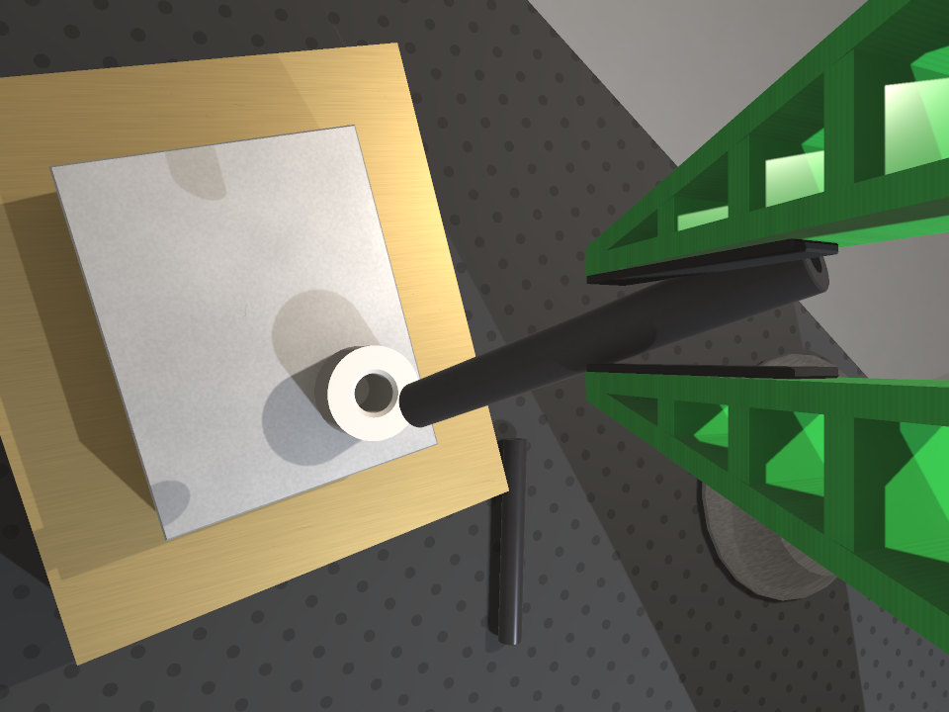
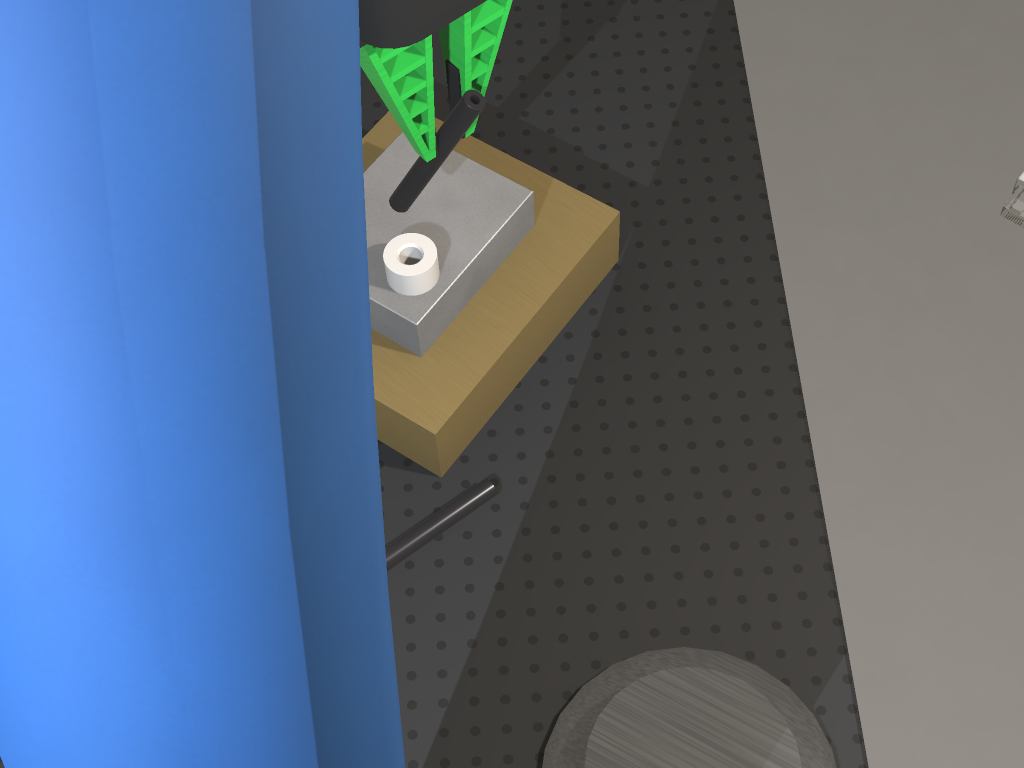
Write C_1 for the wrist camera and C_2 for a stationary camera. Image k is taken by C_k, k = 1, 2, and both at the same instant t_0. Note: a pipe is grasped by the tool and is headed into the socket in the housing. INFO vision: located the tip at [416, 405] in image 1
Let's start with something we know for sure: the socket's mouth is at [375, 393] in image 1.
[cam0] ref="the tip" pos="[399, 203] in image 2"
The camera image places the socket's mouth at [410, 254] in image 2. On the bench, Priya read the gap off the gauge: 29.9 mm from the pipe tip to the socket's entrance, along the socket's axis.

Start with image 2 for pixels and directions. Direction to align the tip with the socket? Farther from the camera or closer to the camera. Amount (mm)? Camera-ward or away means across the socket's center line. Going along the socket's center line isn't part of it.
1.0 mm closer
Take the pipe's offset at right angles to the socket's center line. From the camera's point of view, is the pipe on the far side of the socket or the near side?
The far side
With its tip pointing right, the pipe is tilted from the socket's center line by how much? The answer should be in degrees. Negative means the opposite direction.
-26
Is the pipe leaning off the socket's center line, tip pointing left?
yes
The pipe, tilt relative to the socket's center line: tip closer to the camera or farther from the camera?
farther
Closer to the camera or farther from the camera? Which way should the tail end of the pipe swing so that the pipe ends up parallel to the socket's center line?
farther
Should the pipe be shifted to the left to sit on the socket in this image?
No
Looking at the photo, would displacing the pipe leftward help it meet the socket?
No
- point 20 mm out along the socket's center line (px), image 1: [406, 398]
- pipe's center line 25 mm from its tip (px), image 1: [522, 365]
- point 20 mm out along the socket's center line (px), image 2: [405, 221]
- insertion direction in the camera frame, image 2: [0.04, 0.54, 0.84]
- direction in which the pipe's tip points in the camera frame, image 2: [-0.42, 0.41, 0.81]
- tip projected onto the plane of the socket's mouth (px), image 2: [406, 252]
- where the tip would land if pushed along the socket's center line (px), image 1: [368, 396]
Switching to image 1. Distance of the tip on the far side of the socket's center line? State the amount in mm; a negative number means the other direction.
-1.3
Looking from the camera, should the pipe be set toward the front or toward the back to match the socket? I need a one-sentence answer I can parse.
It should be set toward the back.
